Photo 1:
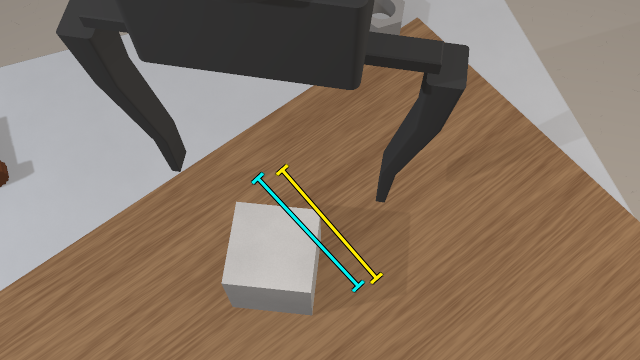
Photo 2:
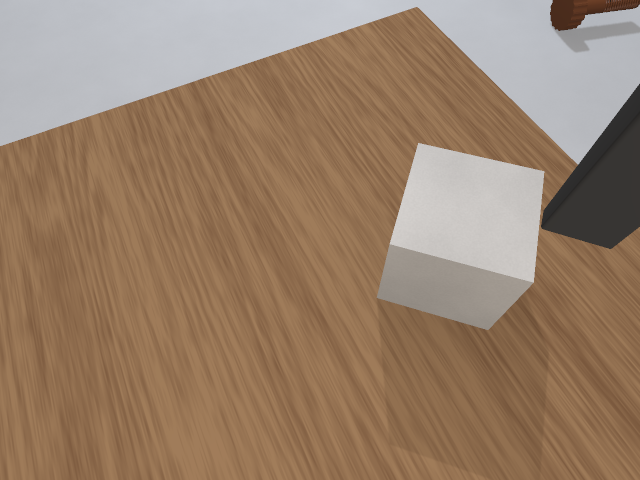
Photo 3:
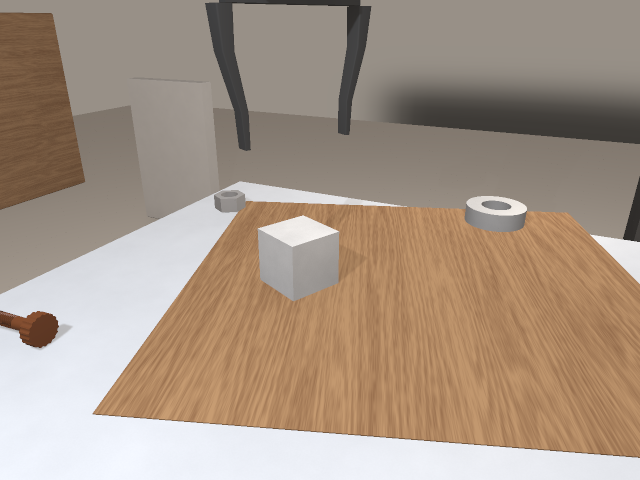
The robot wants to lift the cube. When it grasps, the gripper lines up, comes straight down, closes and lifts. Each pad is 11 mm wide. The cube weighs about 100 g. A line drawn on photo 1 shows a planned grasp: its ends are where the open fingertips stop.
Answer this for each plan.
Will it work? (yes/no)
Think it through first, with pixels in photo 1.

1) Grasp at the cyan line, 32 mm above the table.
Open fingertips: (257, 178) and (358, 286)
Way in: clear.
The fingers overlap it by 16 mm from their tips.
They meet a corner or a slope.
That's too steep for friction to hold.
Answer: no
